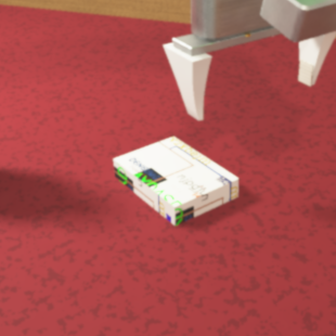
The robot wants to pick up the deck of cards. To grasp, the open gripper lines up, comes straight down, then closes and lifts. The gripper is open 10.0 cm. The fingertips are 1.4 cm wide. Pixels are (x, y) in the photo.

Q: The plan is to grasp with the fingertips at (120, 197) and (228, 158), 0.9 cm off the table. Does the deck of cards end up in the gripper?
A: Yes
